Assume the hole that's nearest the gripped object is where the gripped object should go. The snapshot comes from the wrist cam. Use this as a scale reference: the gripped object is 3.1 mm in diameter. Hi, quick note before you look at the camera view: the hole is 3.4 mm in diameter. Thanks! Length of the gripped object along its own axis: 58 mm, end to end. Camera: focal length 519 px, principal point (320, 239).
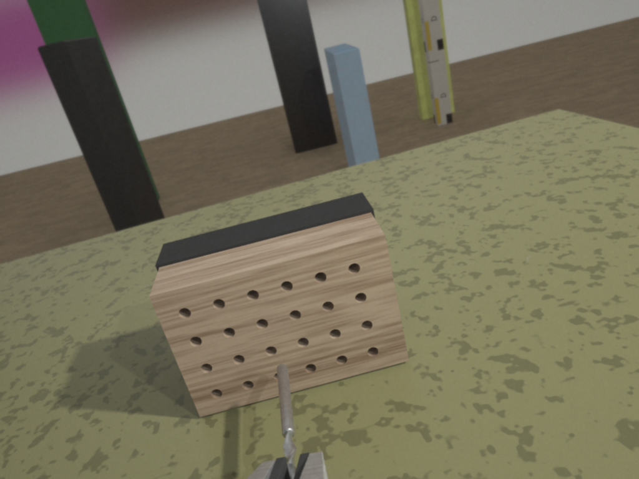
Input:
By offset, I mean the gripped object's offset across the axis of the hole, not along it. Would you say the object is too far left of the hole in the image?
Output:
No
